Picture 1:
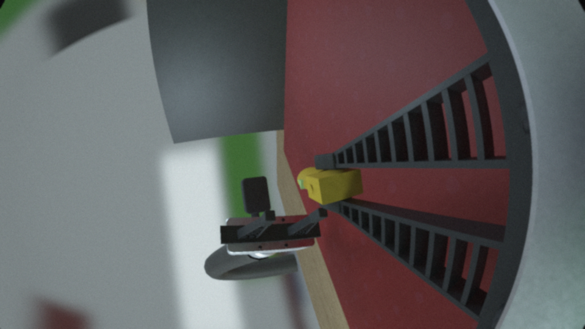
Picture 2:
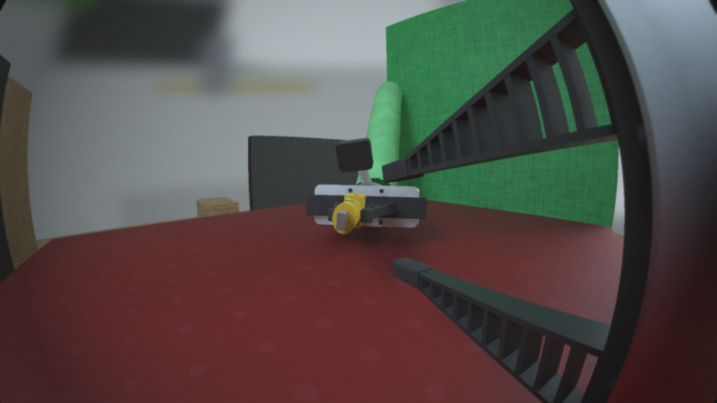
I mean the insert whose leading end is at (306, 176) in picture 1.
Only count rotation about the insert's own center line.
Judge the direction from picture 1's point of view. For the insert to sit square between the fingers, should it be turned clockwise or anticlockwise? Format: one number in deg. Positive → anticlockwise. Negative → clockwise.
-4
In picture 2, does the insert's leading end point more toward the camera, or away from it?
toward
